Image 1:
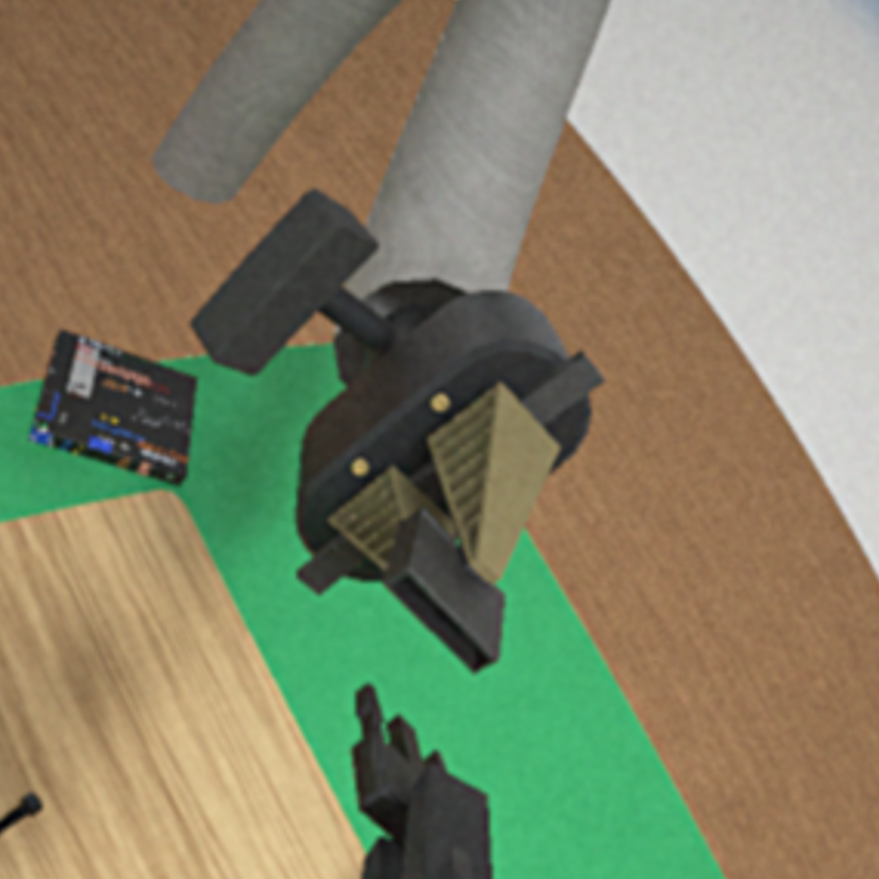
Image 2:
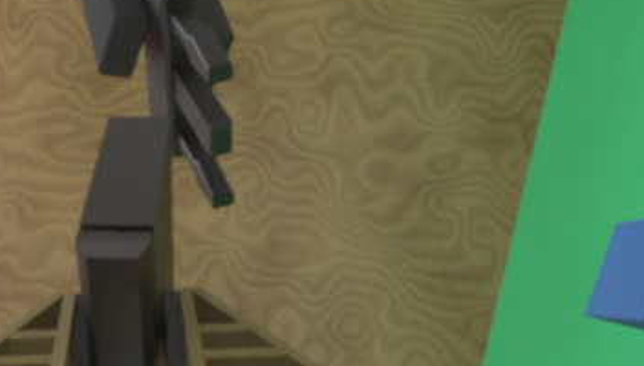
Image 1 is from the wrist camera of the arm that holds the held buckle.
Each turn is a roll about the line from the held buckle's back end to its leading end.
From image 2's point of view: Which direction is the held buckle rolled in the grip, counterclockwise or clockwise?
counterclockwise
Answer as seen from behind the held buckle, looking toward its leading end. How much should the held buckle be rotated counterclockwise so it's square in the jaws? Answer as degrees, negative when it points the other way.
20.9
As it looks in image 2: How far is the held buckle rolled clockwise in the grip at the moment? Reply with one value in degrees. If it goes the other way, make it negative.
-20.9
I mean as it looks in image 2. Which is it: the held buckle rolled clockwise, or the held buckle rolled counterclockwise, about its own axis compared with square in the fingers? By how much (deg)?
20.9° counterclockwise
